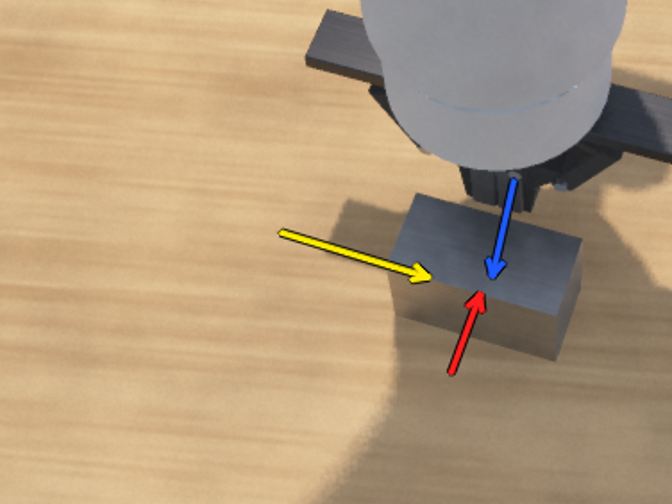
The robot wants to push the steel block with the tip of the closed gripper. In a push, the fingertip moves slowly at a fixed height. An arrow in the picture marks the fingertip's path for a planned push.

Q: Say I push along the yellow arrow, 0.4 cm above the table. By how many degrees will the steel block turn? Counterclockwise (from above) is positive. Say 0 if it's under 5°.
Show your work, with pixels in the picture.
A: The push goes from [281, 232] to [427, 277].
In the picture, it goes mostly right.
The center of mass is at [486, 277]. Projected to the push's height, it's at [487, 296].
The push's line passes through the center of mass.
Pushing right, through the center of mass, slides it with almost no turn.
Answer: 0
